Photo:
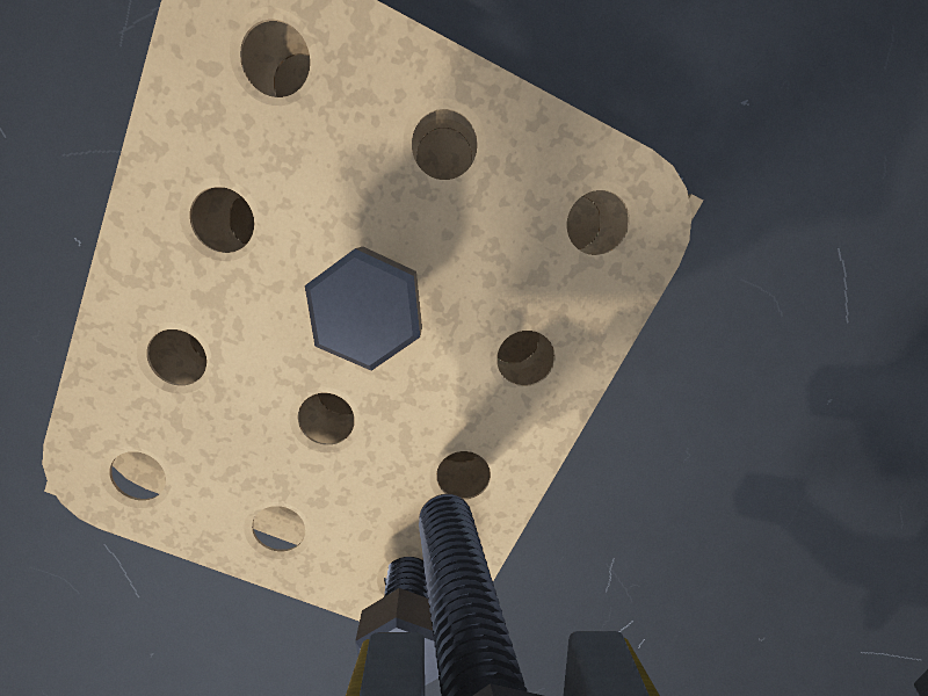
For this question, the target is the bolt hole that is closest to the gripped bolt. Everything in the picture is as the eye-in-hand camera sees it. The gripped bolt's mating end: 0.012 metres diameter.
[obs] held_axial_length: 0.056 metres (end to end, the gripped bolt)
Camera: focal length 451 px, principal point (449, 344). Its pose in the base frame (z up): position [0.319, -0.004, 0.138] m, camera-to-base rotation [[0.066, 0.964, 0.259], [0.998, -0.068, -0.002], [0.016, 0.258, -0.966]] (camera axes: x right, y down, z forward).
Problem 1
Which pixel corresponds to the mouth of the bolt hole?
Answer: (463, 477)
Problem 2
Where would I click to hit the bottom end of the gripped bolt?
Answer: (444, 515)
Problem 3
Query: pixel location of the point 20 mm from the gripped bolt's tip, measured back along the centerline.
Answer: (459, 584)
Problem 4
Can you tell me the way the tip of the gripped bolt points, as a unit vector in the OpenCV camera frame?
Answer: [-0.15, -0.26, 0.96]
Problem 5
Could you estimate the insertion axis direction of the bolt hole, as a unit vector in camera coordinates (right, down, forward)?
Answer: [-0.02, -0.26, 0.97]
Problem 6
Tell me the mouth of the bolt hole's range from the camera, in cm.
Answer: 11.6 cm
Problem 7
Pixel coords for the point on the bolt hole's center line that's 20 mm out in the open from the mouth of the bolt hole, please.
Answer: (468, 530)
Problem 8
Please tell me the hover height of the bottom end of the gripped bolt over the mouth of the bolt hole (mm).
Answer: 12.3
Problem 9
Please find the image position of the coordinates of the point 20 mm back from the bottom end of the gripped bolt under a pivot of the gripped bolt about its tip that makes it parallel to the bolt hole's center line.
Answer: (445, 585)
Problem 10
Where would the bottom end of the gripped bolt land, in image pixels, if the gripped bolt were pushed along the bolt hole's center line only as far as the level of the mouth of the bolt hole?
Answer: (444, 484)
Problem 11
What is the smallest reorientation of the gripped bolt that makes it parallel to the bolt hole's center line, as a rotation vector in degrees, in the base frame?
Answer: [7, -1, 0]
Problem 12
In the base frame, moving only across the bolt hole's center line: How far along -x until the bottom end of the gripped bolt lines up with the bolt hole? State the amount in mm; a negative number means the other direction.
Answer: 1.7
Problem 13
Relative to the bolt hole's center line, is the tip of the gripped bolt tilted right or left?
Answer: Left
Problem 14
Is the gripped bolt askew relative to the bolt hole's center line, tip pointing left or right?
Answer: Left
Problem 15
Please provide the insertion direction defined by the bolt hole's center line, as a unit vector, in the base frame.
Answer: [0.00, 0.00, -1.00]
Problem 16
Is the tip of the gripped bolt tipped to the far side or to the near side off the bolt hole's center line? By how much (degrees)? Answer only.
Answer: 0°
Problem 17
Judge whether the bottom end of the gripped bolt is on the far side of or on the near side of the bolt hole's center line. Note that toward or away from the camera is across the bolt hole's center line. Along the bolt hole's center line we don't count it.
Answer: Far side
